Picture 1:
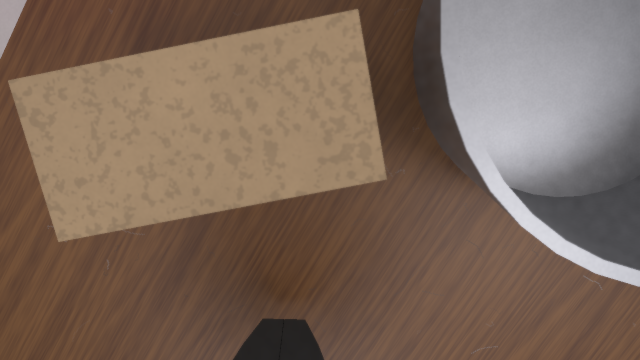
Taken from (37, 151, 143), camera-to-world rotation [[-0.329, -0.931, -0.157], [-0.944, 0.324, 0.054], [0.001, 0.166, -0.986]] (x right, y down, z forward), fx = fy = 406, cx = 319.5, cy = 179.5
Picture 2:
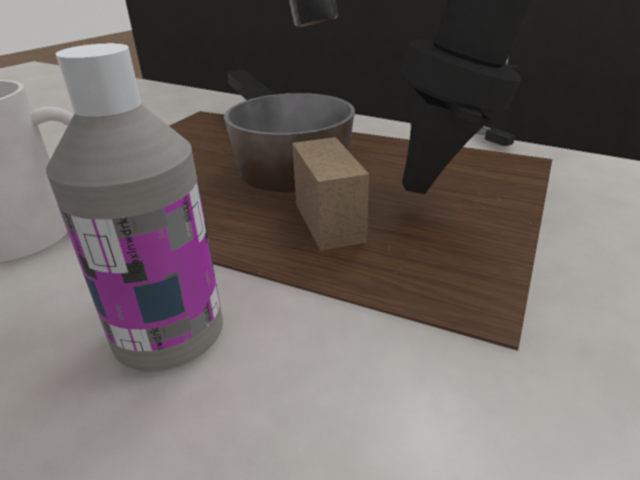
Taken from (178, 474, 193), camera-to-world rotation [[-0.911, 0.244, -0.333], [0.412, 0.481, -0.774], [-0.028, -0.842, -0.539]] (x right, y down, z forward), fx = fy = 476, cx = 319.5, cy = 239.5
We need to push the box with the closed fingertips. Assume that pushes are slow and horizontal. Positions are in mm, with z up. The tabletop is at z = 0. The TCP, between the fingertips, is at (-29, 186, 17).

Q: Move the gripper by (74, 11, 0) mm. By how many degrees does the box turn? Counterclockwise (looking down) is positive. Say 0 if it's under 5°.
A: -34

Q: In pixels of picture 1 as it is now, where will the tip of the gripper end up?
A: (168, 137)

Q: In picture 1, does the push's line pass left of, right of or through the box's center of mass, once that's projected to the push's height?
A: Left of it
